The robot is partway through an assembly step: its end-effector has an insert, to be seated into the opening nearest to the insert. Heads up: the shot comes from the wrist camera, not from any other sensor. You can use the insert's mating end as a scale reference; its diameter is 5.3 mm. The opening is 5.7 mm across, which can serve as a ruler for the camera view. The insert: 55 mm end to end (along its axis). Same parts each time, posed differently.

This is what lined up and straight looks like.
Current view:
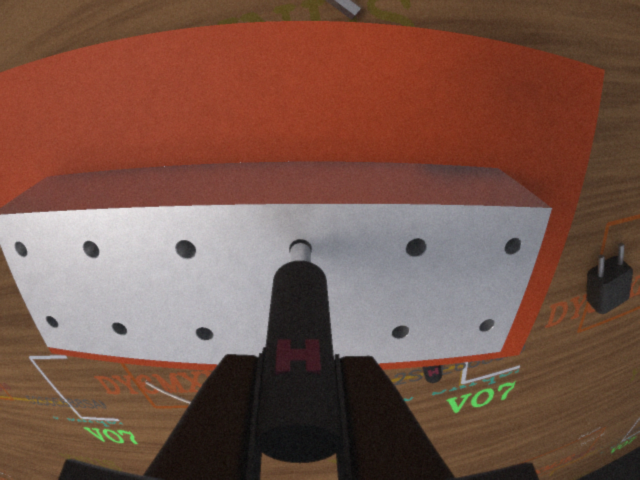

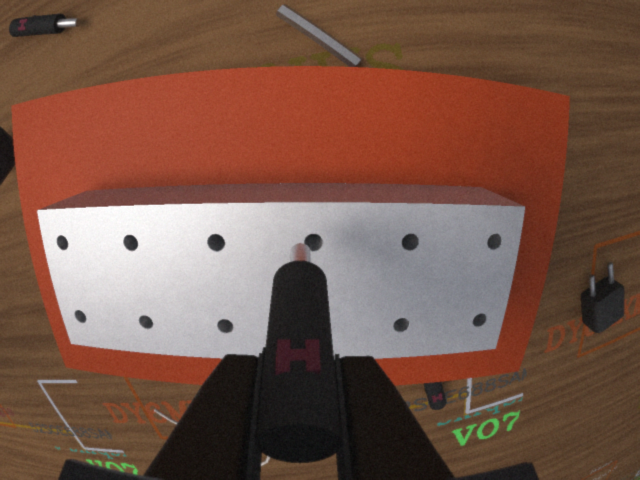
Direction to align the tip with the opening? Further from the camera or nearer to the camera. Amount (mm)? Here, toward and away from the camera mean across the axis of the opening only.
4.2 mm further
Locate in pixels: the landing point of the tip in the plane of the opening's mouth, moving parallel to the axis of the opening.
(301, 229)
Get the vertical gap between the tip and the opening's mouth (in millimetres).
19.7

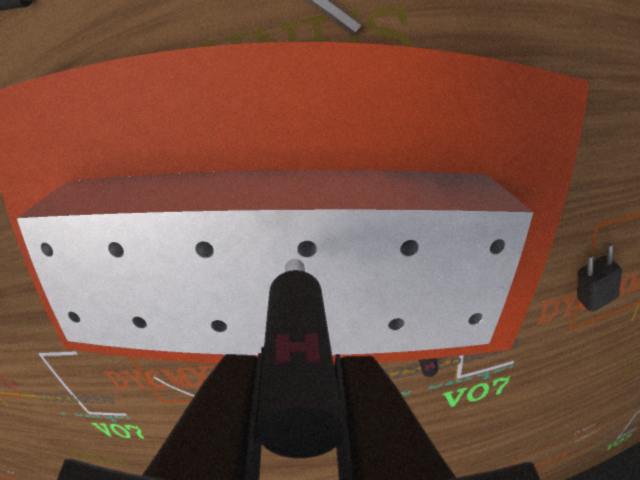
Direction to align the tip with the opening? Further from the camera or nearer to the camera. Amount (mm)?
1.4 mm further
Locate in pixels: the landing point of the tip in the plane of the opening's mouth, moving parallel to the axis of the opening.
(295, 245)
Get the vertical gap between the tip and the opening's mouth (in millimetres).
12.0
